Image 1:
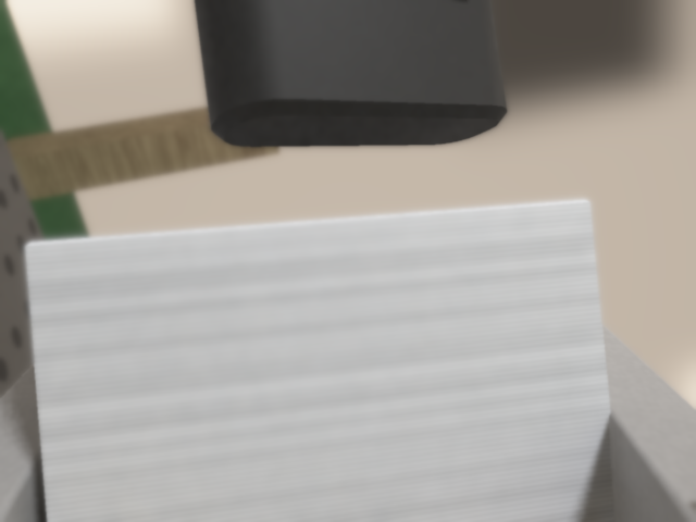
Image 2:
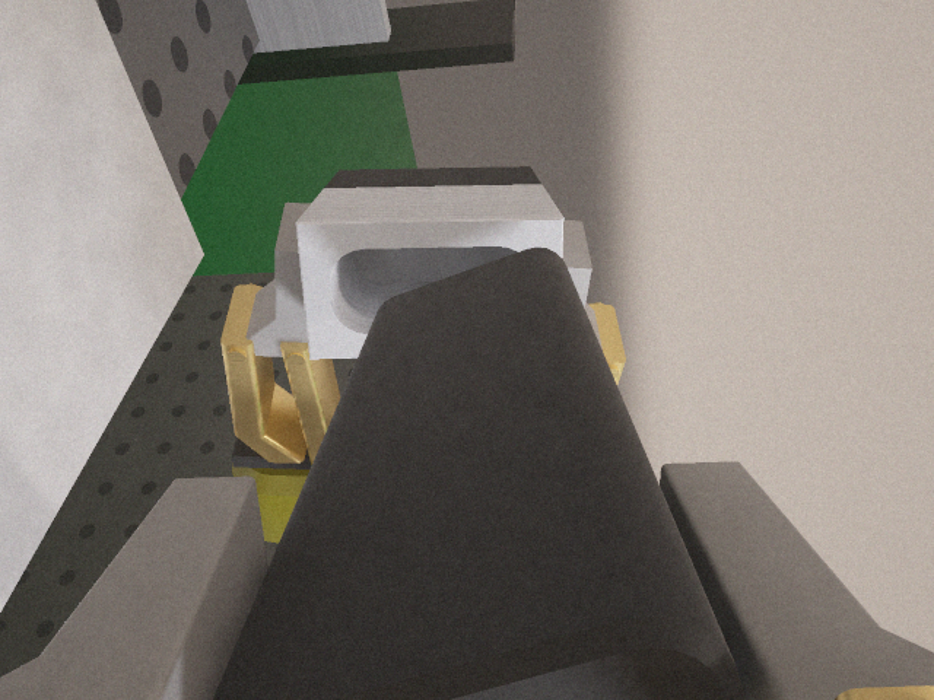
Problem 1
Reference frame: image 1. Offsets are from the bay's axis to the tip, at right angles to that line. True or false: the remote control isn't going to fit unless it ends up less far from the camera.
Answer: True
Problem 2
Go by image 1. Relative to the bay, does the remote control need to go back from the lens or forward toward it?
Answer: Forward toward the lens, 1.7 mm.
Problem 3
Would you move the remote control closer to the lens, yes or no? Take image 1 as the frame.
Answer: Yes
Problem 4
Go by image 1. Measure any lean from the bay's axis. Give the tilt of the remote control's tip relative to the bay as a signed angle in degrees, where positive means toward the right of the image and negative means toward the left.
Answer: +3°
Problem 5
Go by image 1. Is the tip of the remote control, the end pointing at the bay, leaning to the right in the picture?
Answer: Yes
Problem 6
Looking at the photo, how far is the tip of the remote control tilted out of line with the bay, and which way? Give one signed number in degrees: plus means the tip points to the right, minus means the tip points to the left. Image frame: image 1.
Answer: 3°
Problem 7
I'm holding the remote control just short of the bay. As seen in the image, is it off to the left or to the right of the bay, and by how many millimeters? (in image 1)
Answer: To the right, 8.2 mm
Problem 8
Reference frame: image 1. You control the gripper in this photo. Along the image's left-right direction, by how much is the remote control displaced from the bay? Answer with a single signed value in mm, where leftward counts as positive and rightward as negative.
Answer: -8.2 mm
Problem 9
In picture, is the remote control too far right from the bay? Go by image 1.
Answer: Yes
